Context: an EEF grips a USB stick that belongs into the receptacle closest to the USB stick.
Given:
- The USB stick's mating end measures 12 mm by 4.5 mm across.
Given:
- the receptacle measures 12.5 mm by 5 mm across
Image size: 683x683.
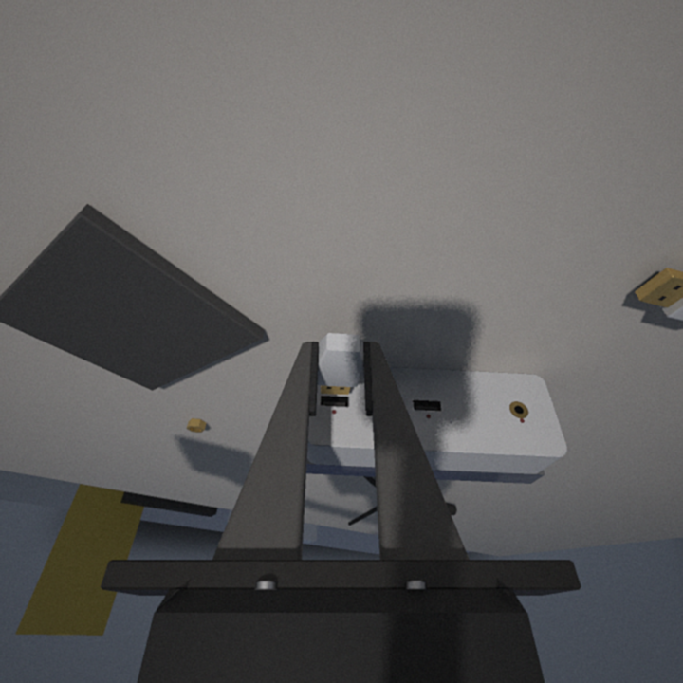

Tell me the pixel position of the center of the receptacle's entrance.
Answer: [334, 401]
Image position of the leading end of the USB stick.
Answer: [334, 389]
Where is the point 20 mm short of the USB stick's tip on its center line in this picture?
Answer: [339, 365]
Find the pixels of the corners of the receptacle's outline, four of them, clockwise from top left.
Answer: [320, 395], [348, 396], [348, 406], [320, 405]
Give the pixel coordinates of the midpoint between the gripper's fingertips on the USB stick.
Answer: [340, 344]
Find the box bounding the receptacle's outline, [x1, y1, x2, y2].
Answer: [320, 395, 348, 406]
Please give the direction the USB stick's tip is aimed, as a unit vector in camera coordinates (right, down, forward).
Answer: [-0.10, 0.58, 0.81]
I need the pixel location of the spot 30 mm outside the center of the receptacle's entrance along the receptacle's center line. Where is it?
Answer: [336, 364]
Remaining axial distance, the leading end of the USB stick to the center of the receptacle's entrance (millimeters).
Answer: 8.6 mm
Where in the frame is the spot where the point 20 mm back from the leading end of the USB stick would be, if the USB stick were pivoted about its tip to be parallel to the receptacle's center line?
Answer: [336, 364]
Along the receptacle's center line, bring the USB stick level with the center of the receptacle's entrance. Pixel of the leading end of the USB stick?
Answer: [334, 399]
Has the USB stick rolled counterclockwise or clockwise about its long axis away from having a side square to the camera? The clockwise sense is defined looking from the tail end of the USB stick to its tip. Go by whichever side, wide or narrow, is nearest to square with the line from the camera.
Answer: Counterclockwise
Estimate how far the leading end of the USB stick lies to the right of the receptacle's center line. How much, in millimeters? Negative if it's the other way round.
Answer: -0.3
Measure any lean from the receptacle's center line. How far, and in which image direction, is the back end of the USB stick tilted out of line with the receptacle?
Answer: 3° to the right
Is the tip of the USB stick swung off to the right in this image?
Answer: No.
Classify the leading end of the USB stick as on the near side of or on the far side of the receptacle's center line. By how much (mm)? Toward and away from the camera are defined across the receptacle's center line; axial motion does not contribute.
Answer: Far side, 1.0 mm
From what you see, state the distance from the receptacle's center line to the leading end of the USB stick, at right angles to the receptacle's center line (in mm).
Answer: 1.0 mm
